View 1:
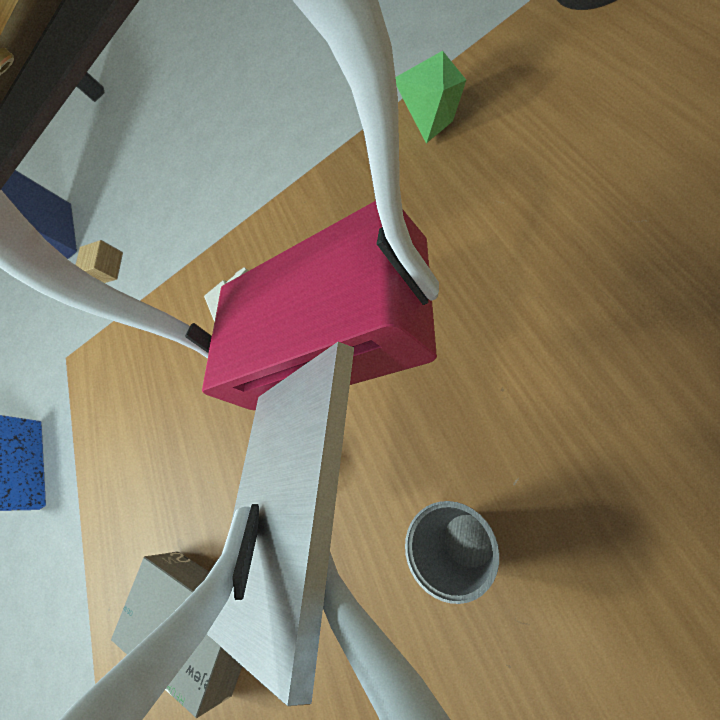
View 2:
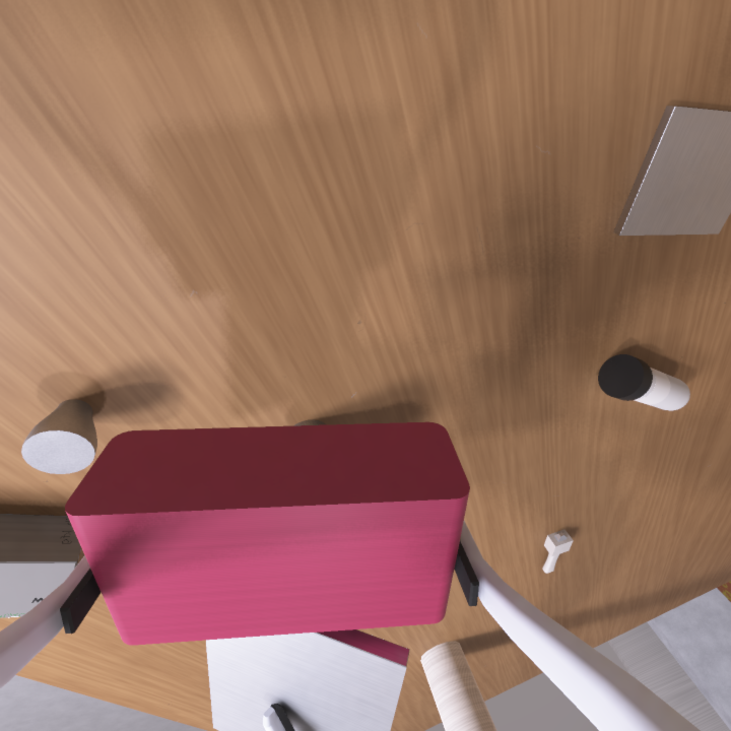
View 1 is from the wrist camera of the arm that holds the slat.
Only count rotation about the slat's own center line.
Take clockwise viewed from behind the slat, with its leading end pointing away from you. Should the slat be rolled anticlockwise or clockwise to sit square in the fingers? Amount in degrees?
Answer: 28° anticlockwise
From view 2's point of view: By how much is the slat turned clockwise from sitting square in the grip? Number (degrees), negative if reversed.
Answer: -28
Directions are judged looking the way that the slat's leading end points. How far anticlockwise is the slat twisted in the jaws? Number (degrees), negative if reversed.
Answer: -28
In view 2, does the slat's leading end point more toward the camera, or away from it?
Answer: toward
